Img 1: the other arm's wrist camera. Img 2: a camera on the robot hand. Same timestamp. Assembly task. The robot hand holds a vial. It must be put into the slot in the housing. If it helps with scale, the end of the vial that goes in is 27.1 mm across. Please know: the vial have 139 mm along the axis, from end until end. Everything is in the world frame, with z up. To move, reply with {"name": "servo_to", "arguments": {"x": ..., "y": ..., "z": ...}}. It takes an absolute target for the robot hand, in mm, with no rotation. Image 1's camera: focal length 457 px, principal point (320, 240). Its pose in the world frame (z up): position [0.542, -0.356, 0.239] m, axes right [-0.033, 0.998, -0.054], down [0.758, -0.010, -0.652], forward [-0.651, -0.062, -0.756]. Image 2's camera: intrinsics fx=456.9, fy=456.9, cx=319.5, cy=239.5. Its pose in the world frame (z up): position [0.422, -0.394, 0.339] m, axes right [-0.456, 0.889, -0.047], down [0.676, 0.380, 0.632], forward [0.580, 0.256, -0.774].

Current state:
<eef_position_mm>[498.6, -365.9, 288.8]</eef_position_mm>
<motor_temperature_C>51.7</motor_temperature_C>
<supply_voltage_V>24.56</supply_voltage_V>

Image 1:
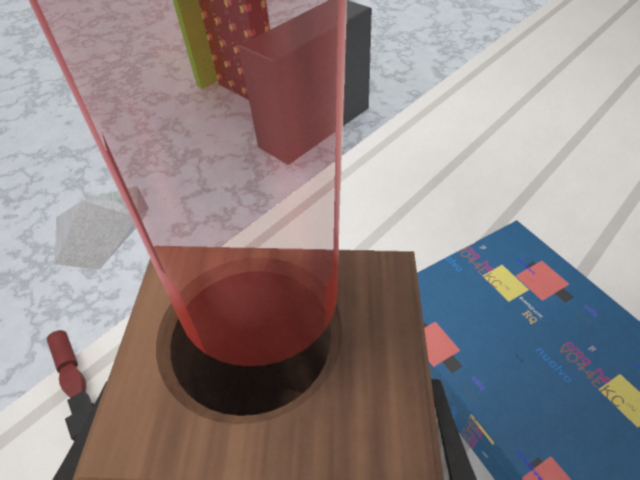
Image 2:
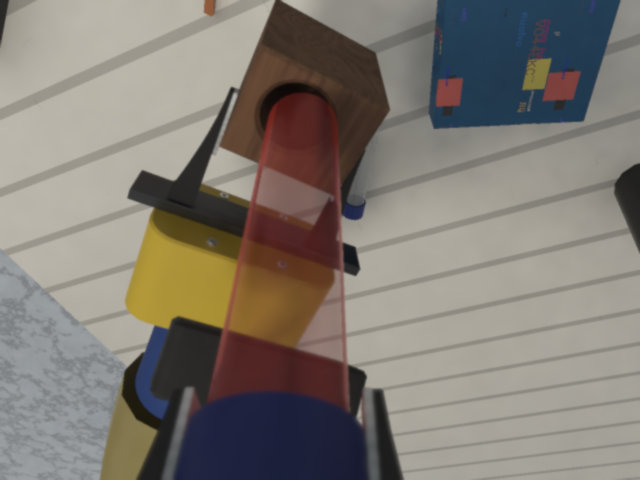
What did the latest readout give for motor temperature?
51.7 C

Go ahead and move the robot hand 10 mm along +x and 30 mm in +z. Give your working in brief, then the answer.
Now at [498.6, -365.9, 288.8]
Move by [10.0, 0.0, 30.0]
x: 498.6 + 10.0 = 508.6
y: -365.9 + 0.0 = -365.9
z: 288.8 + 30.0 = 318.8
So: {"name": "servo_to", "arguments": {"x": 508.6, "y": -365.9, "z": 318.8}}
